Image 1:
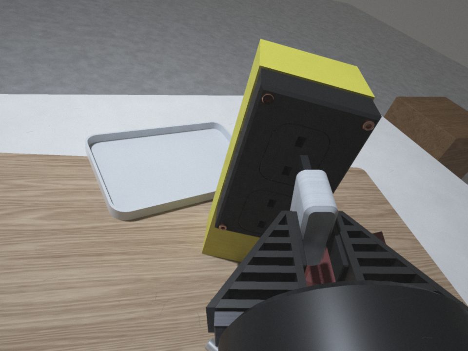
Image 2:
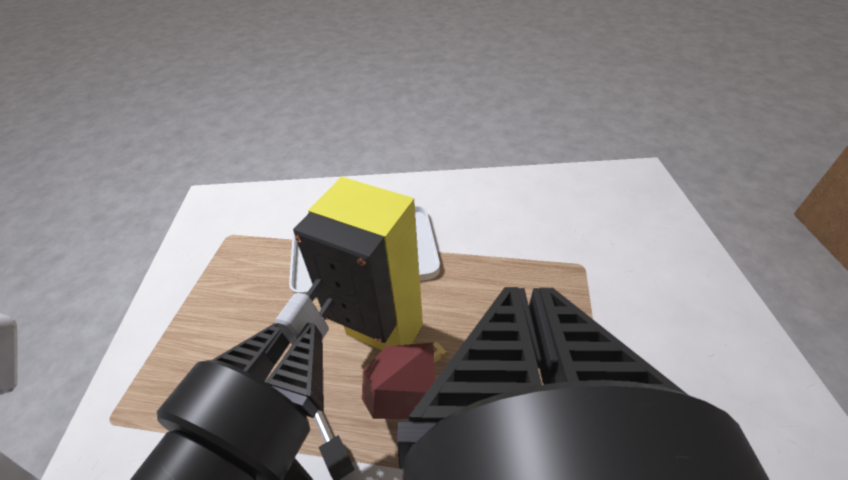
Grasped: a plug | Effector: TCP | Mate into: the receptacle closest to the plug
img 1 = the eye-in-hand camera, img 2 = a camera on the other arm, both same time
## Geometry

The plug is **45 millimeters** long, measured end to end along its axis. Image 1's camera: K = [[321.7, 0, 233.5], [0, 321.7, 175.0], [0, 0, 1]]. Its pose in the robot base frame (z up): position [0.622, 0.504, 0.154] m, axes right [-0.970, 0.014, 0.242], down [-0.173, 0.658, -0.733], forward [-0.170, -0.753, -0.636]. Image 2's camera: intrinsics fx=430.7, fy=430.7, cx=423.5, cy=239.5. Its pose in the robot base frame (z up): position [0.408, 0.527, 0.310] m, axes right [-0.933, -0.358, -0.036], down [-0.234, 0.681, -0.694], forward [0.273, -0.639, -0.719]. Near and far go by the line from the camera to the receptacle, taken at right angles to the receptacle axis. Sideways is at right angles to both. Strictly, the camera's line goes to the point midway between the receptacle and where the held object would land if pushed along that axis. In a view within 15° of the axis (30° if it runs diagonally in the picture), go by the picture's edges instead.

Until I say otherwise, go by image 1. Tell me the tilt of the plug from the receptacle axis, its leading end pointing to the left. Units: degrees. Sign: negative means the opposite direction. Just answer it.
3

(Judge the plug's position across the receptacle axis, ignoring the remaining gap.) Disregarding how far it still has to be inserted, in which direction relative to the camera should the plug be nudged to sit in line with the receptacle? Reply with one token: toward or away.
toward

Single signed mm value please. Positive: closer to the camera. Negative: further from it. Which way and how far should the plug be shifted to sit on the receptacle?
1.1

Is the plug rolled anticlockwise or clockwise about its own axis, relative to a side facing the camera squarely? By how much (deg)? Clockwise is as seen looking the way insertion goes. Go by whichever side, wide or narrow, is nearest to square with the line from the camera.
18 deg clockwise

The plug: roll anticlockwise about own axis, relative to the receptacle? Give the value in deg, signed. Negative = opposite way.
13

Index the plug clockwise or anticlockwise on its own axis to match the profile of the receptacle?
Clockwise

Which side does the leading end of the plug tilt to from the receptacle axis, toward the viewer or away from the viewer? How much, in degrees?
2 deg toward

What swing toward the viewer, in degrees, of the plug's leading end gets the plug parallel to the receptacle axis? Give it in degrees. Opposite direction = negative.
-2
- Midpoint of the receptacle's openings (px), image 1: (293, 157)
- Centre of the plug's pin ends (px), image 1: (299, 175)
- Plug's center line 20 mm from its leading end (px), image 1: (305, 201)
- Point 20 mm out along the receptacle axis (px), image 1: (295, 179)
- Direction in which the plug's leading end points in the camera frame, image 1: [0.00, -0.66, 0.75]
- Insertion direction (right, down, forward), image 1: [0.07, -0.64, 0.77]
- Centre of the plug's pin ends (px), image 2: (326, 291)
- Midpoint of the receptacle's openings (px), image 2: (335, 275)
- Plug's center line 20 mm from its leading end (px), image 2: (312, 312)
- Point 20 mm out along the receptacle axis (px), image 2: (320, 294)
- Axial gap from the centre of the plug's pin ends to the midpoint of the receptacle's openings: 15.6 mm
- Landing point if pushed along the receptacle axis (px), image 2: (338, 276)
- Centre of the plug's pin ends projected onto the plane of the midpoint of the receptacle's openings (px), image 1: (297, 158)
